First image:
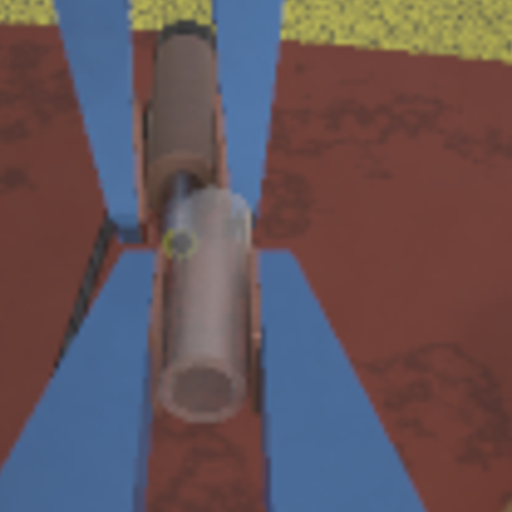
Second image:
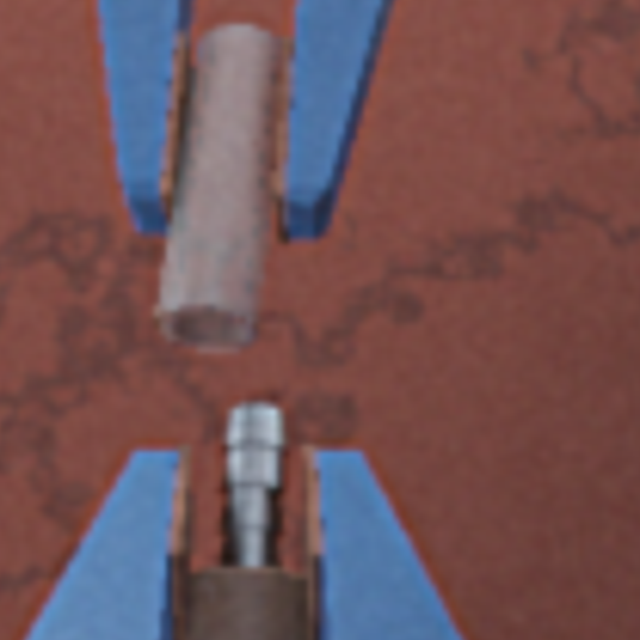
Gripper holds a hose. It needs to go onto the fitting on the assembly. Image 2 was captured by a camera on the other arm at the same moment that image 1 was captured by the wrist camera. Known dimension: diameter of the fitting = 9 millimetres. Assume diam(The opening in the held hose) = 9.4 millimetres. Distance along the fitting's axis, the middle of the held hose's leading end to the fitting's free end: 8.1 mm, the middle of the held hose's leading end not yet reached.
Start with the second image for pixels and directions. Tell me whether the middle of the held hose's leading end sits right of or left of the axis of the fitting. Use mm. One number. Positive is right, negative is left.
-7
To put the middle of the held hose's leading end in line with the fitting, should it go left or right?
Right
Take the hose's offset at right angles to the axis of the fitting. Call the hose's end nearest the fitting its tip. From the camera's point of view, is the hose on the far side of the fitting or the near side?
The near side
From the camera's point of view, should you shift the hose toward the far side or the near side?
The far side
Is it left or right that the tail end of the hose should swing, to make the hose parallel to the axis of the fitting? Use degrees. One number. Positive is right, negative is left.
-4
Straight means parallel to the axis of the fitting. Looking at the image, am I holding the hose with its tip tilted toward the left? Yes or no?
Yes
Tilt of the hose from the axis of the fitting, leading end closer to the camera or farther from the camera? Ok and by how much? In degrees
Closer, 5 degrees
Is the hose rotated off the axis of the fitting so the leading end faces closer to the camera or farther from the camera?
Closer
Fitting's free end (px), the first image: (180, 243)
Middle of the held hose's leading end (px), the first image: (214, 217)
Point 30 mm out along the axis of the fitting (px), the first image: (178, 333)
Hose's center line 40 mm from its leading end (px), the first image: (203, 366)
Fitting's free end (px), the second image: (256, 413)
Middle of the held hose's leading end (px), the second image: (206, 330)
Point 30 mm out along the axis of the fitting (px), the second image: (265, 212)
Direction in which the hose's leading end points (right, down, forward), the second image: [-0.10, 0.94, -0.32]
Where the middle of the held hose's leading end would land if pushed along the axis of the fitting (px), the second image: (203, 389)
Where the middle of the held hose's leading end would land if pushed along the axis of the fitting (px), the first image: (213, 197)
